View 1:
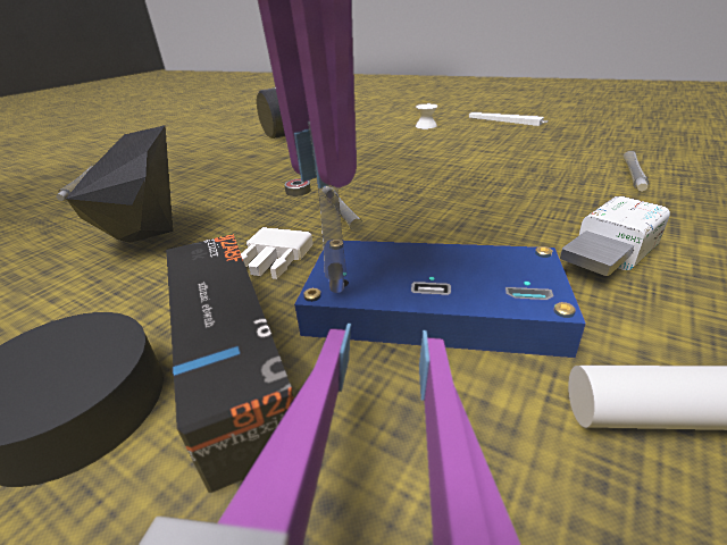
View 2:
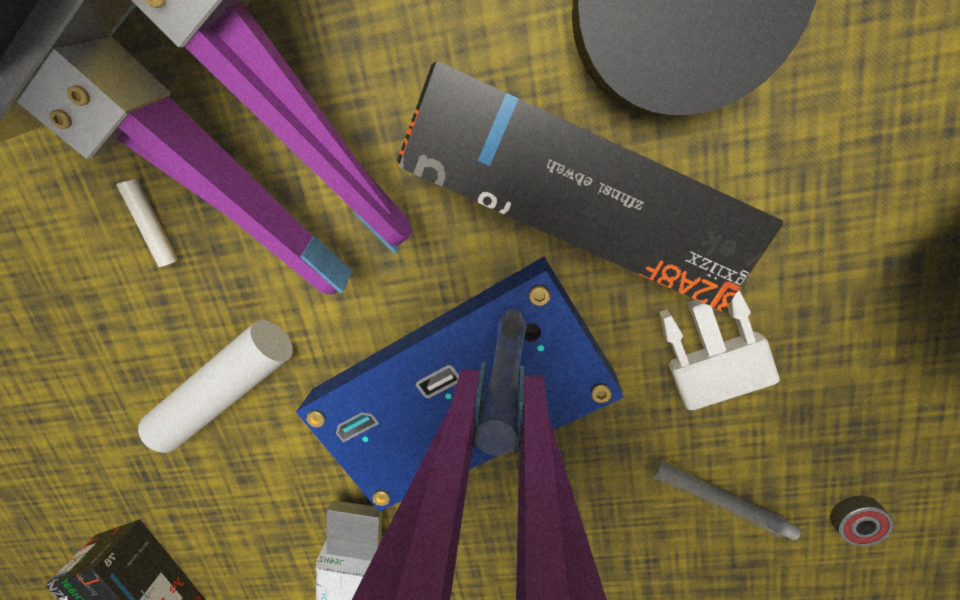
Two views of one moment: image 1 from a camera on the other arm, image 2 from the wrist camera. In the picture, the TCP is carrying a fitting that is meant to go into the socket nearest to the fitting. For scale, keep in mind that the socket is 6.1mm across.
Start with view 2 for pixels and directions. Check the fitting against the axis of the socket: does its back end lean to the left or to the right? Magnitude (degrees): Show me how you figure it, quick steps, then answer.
Tip at (513, 316)
50 mm back along its center line: (500, 408)
If it were straight, that would be at (509, 409)
The difference has a component of 9.0 px to the left
At about 4.76 px/mm, that's 9.0 / 4.76 = 1.9 mm
Its back end leans asin(1.9 / 50) = 2° that way, so its tip points to the right
So: 2° left
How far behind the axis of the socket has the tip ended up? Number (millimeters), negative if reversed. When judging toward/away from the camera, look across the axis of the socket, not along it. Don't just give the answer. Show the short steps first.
View 2: tip at (513, 316), socket at (530, 332)
View 1: tip at (337, 288), socket at (340, 283)
Let g be the gap along the axis, d the offset away from view 2's camera, and s the offset to the right in view 2
s ≈ -5.3 mm
In view 2 it looks -4.8 mm out along the axis: 0.42 g + 0.91 d + 0.04 s = -4.8
In view 1 it looks -1.8 mm out along the axis: 0.83 g + 0.38 d + 0.42 s = -1.8
Solving: g = 3.6 mm, d = -6.7 mm
So: -6.7
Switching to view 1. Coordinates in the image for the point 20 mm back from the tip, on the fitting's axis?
(333, 242)
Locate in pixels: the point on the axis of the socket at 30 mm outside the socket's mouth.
(332, 213)
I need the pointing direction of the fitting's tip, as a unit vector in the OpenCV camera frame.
[0.03, 0.82, 0.57]
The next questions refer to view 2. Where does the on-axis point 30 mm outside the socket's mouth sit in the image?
(532, 381)
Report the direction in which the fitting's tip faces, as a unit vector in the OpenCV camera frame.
[0.13, -0.35, 0.93]
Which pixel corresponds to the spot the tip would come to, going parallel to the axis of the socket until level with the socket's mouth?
(513, 312)
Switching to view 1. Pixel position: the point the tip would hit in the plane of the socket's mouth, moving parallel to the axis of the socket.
(338, 296)
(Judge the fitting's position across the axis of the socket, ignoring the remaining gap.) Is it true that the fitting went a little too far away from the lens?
No
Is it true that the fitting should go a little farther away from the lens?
Yes
